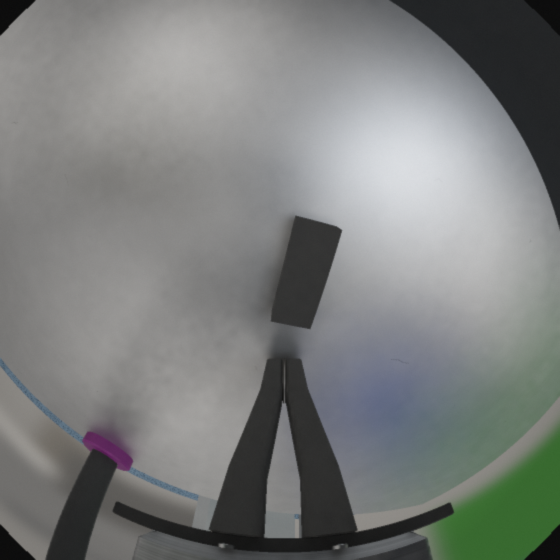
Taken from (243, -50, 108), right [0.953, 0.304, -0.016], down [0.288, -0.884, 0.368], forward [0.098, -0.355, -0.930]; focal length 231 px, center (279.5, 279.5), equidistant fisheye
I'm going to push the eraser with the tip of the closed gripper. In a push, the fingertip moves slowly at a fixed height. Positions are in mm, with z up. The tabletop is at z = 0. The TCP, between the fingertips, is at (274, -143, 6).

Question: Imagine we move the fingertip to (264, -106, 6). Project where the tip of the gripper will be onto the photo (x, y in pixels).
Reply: (288, 314)

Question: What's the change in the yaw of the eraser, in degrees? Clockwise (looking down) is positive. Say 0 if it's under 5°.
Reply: 0
